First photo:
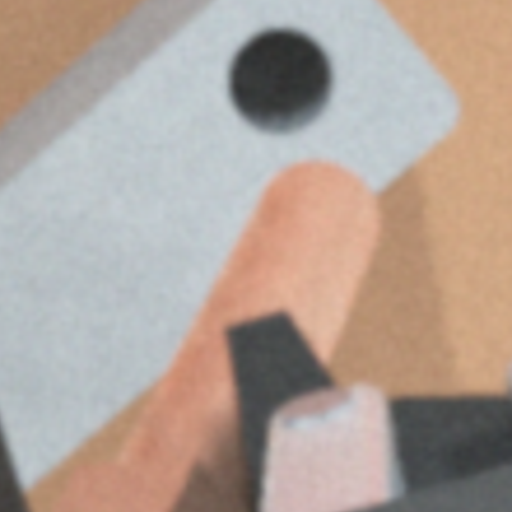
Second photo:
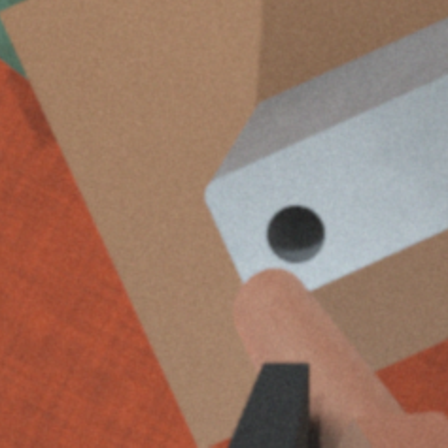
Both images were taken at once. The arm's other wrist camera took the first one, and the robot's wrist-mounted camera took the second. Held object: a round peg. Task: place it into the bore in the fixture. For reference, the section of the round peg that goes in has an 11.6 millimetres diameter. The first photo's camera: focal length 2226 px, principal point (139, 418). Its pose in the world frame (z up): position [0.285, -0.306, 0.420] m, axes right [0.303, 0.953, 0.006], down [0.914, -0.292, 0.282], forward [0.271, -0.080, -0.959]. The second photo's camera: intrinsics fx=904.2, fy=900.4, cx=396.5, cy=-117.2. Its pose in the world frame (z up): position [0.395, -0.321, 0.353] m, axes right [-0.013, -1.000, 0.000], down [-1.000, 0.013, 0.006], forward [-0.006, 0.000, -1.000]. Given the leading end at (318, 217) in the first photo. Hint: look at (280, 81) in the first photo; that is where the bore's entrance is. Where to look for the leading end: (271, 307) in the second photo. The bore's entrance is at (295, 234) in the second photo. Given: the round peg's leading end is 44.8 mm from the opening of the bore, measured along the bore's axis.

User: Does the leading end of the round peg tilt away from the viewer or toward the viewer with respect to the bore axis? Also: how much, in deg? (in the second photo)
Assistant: Away, 13 degrees

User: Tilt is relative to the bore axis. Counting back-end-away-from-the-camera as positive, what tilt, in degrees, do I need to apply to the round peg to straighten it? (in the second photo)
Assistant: 13 degrees

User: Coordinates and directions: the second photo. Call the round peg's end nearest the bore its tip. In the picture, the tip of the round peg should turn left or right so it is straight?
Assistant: right

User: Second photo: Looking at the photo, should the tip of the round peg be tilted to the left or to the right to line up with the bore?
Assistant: To the right.

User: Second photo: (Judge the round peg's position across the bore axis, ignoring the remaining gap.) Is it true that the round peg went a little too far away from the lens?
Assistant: No

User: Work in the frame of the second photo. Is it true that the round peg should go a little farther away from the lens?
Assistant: Yes
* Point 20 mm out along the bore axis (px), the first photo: (293, 107)
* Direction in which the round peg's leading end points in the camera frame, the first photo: [0.26, -0.48, 0.84]
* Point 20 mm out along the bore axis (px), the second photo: (283, 278)
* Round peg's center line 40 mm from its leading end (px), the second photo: (339, 417)
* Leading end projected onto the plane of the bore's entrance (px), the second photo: (302, 202)
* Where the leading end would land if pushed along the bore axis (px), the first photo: (285, 139)

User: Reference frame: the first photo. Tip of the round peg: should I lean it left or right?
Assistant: Left.

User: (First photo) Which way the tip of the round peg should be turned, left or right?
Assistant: It should be turned to the left.
